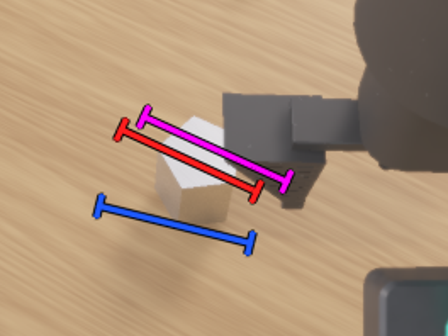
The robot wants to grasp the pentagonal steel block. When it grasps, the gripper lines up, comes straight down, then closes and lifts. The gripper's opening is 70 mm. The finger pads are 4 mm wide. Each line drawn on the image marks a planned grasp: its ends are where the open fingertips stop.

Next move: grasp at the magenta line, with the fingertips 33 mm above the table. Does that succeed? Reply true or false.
true
